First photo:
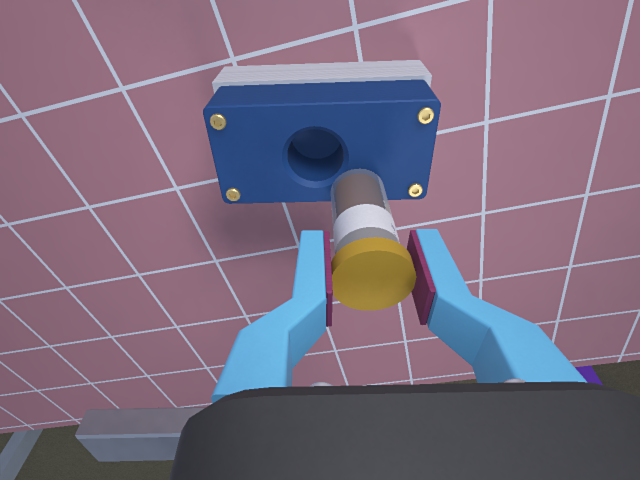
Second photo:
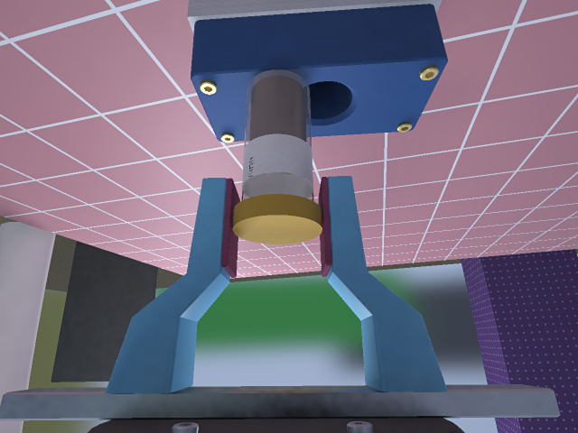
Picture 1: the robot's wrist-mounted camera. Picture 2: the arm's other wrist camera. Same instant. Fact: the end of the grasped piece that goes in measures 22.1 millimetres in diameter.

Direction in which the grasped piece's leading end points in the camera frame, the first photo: [-0.02, -0.64, 0.77]
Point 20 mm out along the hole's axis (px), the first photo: (314, 184)
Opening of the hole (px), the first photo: (315, 158)
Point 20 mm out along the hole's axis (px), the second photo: (327, 150)
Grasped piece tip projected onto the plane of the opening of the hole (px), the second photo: (278, 83)
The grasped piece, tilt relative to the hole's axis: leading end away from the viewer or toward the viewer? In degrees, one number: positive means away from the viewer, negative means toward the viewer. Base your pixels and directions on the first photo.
-1.4
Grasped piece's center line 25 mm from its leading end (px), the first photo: (363, 228)
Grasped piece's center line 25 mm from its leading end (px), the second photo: (278, 152)
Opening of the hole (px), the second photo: (323, 105)
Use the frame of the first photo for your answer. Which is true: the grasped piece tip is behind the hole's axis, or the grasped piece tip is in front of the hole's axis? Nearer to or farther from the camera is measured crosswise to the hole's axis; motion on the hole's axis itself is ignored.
Behind
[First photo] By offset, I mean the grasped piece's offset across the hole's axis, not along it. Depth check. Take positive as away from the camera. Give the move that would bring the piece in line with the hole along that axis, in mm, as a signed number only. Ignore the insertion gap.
-14.1
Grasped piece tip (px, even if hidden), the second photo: (278, 91)
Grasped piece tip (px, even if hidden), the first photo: (357, 191)
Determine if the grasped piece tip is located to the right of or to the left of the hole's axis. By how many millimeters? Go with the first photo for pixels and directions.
16.3 mm right
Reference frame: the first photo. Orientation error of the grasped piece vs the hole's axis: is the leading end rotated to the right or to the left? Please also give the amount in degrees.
1.6° left
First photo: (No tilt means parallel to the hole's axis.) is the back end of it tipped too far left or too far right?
right
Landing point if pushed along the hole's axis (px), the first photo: (356, 187)
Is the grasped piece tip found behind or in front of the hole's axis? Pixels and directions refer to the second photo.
In front
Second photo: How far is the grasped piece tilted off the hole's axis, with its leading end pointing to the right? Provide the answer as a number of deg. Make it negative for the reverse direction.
1.6
